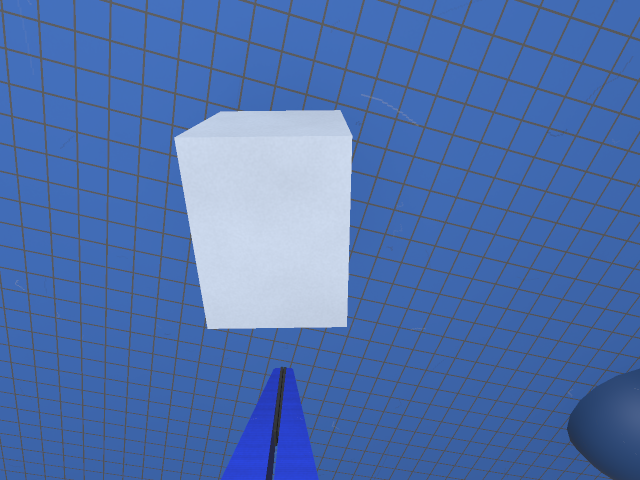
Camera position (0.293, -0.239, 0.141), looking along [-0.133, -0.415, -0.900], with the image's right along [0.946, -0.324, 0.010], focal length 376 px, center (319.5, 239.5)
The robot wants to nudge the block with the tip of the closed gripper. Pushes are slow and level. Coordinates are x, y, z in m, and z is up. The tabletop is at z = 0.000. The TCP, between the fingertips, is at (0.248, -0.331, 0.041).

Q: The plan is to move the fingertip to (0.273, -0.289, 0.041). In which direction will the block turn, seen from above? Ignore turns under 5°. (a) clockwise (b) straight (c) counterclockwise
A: c

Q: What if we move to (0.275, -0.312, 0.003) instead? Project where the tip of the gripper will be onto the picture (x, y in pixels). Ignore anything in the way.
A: (334, 257)

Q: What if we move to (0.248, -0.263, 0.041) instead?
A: (197, 205)

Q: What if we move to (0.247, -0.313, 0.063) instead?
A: (248, 389)
